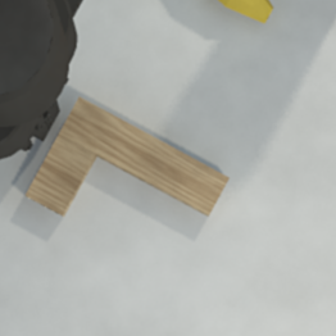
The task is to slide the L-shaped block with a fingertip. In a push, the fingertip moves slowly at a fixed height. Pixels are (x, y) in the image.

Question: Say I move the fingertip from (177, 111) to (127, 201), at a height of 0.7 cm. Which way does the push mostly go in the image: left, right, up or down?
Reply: down

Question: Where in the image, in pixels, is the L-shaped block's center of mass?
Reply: (120, 162)

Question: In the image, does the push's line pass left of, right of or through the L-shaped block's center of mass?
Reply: Right of it

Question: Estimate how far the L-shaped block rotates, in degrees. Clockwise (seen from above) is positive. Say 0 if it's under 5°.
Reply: 30
